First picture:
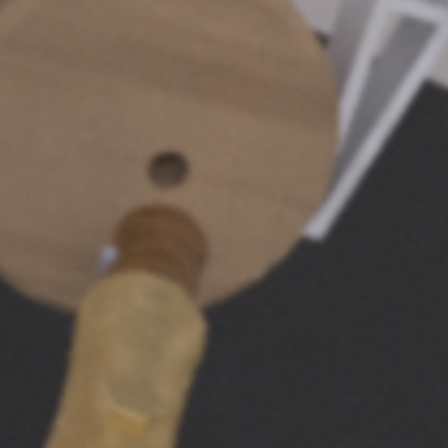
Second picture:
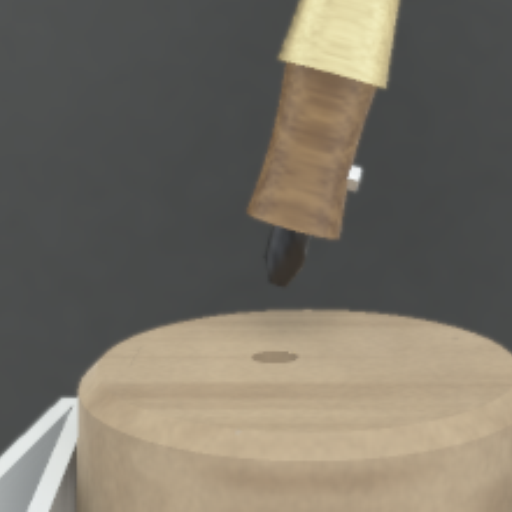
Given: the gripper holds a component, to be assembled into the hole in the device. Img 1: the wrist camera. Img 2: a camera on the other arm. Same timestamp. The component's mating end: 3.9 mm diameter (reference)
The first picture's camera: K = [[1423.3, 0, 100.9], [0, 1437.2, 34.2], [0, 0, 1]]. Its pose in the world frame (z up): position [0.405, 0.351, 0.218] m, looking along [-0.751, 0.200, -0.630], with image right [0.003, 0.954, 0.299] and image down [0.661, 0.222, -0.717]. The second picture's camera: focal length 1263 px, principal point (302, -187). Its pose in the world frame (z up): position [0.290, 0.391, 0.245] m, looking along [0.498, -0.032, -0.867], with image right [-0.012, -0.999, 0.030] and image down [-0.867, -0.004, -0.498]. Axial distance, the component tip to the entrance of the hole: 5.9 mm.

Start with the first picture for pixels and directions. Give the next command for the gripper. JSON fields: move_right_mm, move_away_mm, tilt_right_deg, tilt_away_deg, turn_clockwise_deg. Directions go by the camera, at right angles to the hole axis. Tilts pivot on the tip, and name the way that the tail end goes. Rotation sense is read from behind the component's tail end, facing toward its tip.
{"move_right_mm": 1.8, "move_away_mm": -2.1, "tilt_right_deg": 14, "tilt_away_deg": 6, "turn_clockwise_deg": 0}
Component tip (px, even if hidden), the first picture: (167, 220)
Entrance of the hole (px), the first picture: (168, 170)
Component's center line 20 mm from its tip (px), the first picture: (141, 326)
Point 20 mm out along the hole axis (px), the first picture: (203, 269)
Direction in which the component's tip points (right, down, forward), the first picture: [0.16, -0.33, 0.93]
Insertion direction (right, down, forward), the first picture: [-0.11, -0.35, 0.93]
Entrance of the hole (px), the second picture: (274, 356)
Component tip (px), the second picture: (277, 284)
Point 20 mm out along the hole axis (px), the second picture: (275, 137)
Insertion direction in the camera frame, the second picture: [0.00, 0.99, -0.14]
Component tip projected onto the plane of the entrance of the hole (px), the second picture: (277, 348)
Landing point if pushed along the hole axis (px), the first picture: (158, 193)

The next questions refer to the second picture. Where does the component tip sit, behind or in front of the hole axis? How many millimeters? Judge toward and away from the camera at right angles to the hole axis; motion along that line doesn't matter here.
3 mm behind

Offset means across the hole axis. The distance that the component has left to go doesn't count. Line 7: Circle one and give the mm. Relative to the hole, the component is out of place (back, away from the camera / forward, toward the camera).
Back, away from the camera, 3 mm
